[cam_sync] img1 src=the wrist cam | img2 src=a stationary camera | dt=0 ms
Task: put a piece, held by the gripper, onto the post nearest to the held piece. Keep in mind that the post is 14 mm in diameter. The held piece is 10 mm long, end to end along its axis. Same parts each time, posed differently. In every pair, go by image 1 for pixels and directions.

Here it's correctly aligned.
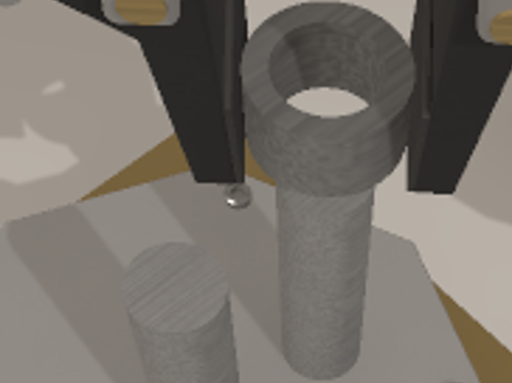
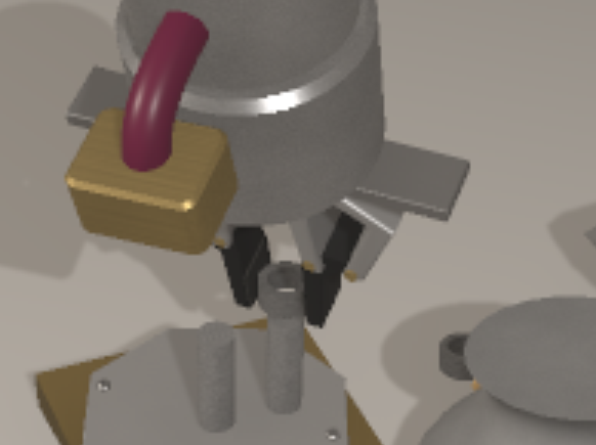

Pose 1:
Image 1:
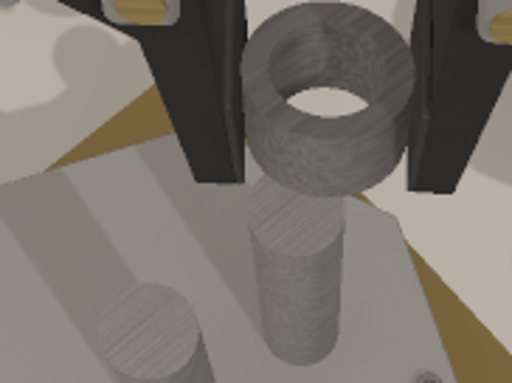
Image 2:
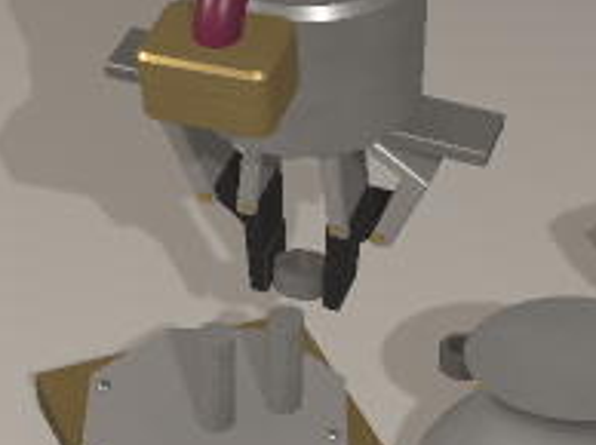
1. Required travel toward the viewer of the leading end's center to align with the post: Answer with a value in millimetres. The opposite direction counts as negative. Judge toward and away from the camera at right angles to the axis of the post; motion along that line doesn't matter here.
4

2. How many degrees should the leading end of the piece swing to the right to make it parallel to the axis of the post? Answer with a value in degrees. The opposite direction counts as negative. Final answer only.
1
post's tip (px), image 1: (296, 209)
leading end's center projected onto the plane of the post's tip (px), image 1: (325, 181)
